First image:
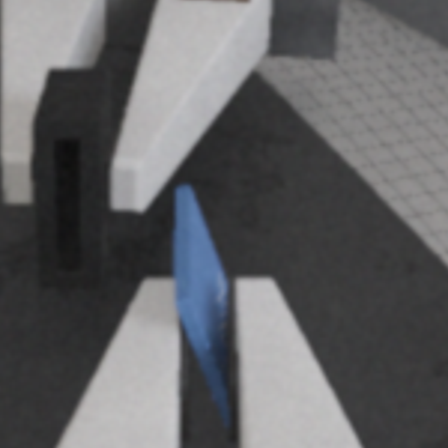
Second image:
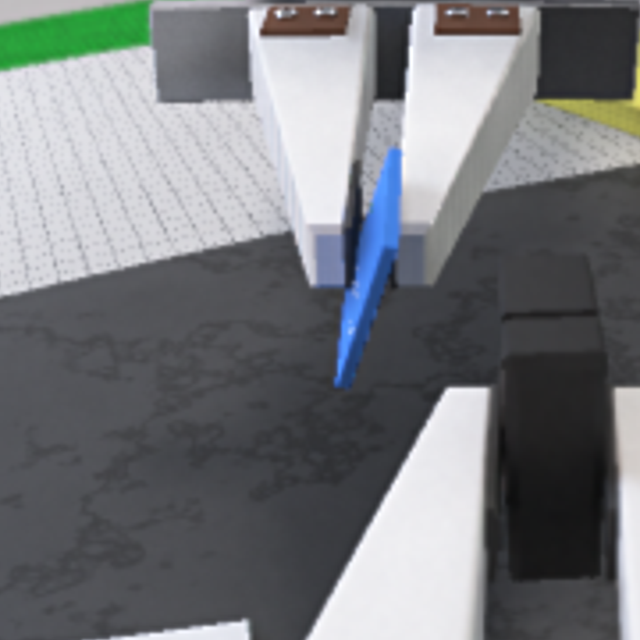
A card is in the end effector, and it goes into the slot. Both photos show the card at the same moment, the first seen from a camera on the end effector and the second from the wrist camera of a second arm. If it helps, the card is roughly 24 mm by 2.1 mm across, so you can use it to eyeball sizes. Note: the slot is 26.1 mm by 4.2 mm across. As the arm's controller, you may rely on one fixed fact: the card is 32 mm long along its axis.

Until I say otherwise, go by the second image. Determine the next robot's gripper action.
Roll the card 20.4° clockwise, as seen from its back end. Move the card 23.7 mm right. Then push it straight in.

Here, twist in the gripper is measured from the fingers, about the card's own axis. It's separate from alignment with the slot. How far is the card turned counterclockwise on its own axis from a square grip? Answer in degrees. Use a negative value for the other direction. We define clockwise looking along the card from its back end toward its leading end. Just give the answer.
17.9
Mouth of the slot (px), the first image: x=67, y=208
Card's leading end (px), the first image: x=206, y=248
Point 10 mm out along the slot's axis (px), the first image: x=61, y=239
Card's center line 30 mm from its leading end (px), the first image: x=209, y=361
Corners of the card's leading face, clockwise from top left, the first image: x=176, y=187, x=189, y=183, x=235, y=305, x=223, y=308
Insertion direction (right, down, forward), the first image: [0.01, -0.62, 0.79]
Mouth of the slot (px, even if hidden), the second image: x=543, y=367
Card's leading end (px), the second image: x=366, y=320
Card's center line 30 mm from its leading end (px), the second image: x=373, y=219
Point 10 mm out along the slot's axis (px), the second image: x=539, y=327
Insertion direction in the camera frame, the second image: [0.07, 0.60, -0.80]
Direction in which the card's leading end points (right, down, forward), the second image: [0.08, 0.62, -0.78]
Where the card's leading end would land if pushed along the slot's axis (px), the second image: x=361, y=370
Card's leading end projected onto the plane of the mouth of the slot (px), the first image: x=206, y=208
